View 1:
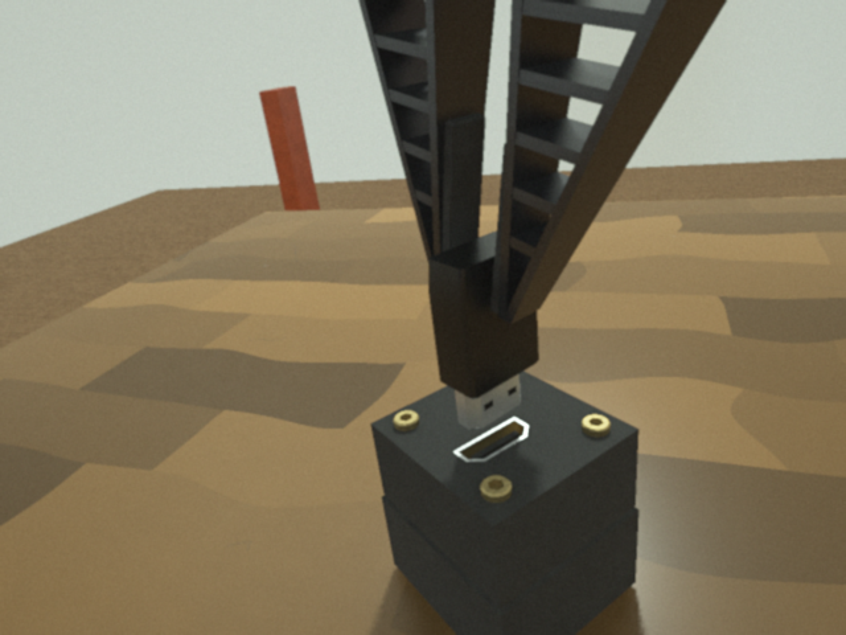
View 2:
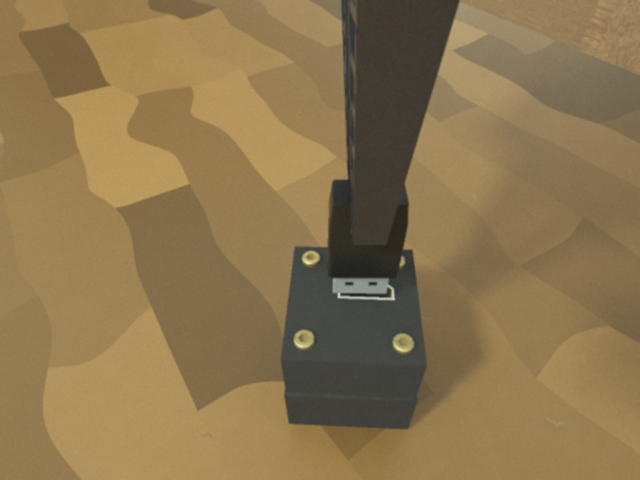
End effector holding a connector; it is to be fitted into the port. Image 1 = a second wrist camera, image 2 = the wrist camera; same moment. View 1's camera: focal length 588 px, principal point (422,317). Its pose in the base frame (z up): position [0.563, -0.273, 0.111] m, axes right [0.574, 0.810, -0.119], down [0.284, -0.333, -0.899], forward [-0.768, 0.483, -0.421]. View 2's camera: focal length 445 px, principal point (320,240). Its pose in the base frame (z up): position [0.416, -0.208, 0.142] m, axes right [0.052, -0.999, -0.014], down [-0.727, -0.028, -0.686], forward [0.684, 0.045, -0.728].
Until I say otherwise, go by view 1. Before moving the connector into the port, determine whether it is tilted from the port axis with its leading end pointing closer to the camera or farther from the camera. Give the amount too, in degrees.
farther, 1.4°
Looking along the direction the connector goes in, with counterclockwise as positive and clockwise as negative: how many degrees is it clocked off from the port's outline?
3.0°
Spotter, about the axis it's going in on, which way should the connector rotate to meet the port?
Clockwise
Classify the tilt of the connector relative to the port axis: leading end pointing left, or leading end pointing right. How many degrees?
right, 0.1°
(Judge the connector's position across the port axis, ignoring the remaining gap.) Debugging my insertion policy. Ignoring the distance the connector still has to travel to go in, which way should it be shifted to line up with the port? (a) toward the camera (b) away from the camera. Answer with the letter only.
a
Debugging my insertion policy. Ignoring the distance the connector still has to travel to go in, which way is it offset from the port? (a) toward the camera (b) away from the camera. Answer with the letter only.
b
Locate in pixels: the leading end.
(493,412)
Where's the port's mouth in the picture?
(495,441)
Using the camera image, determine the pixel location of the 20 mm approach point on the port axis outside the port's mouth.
(487,348)
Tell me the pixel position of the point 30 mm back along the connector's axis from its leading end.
(481,267)
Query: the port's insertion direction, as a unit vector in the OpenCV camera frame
[0.12, 0.90, 0.42]
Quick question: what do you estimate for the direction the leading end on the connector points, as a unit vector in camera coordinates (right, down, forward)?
[0.12, 0.89, 0.44]
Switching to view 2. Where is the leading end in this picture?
(359,287)
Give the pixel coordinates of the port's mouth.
(365,290)
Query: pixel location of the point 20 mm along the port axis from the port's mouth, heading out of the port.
(370,241)
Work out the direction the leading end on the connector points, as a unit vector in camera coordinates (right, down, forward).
[0.00, 0.70, 0.72]
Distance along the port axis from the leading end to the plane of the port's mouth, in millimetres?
4.4 mm
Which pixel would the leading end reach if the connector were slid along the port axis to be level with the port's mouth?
(358,296)
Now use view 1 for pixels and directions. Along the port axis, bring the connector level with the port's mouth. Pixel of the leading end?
(495,431)
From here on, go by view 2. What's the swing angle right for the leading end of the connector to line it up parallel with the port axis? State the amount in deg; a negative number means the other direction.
+0.8
